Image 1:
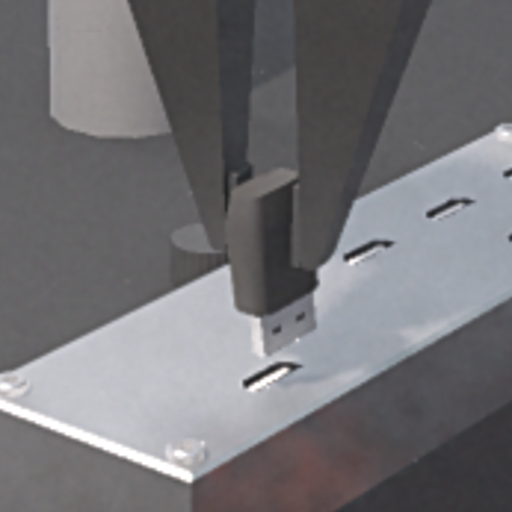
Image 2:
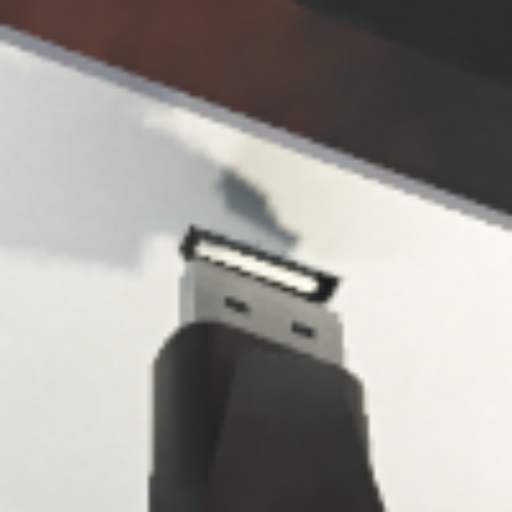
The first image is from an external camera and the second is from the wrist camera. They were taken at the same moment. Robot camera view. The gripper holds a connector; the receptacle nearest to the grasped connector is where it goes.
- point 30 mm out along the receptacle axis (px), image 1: (271, 226)
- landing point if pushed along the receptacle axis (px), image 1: (281, 377)
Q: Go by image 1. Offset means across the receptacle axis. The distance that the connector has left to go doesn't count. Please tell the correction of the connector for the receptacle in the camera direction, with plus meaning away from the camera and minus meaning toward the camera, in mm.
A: +0.9 mm
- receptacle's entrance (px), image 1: (269, 375)
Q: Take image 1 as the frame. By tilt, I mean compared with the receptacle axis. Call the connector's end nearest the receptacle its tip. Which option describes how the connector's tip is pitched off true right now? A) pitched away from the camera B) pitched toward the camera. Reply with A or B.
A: A
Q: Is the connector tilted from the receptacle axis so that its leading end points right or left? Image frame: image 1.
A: right
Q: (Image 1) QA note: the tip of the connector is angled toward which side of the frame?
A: Right
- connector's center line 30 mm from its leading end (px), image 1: (265, 194)
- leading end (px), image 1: (282, 341)
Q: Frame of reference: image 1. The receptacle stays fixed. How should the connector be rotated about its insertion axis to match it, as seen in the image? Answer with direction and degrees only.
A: counterclockwise 6 degrees
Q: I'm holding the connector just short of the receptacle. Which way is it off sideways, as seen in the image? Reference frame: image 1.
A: Right.
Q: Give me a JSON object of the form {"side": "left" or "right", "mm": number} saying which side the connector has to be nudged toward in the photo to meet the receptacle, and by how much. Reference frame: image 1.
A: {"side": "left", "mm": 2.2}
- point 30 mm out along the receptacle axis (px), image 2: (240, 506)
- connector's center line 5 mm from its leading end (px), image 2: (257, 342)
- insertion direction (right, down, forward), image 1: [0.01, 0.95, 0.32]
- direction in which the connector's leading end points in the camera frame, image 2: [-0.07, -0.70, 0.71]
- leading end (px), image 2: (256, 301)
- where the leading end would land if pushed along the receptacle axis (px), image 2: (259, 250)
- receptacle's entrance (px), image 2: (256, 272)
